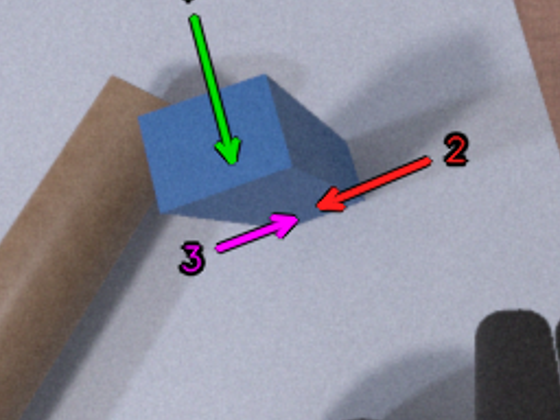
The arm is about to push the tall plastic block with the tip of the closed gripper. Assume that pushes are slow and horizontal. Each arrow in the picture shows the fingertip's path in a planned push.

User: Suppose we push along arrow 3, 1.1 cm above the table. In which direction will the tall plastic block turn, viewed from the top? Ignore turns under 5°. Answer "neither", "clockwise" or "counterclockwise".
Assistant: counterclockwise
